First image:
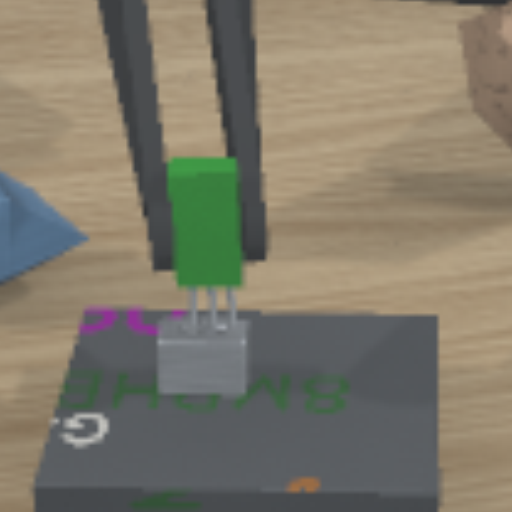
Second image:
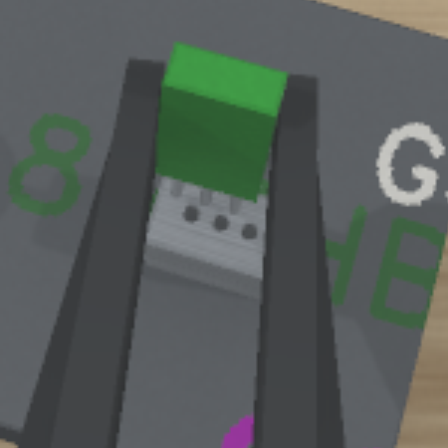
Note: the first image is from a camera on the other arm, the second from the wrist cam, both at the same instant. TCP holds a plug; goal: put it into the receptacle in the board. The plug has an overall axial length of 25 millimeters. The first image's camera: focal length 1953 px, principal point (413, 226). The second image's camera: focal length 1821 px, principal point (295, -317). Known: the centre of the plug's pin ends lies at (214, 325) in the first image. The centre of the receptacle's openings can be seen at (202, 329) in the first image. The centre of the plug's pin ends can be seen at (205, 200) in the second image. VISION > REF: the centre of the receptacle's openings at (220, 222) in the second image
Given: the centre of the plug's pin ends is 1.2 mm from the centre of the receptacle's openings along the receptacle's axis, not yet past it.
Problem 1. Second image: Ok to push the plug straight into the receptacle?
No. Swing the plug's back end 3 degrees left and 5 degrees toward the bottom of the picture, pivoting on its bottom. Move the plug 1.3 mm right and 1.5 mm toward the bottom of the picture. Then slide it straight in.
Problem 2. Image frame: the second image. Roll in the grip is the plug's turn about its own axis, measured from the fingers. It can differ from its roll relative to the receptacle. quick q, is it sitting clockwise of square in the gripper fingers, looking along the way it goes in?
yes
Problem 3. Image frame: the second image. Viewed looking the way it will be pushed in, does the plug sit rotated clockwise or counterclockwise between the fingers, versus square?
clockwise
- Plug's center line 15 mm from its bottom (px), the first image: (207, 232)
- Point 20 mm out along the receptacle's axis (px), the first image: (198, 196)
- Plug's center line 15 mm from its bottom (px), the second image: (216, 132)
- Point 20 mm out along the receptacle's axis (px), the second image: (222, 154)
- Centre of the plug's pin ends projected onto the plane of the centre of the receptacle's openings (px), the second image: (205, 204)
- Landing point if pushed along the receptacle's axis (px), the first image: (214, 333)
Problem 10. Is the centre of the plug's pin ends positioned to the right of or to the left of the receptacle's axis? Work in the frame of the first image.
Right
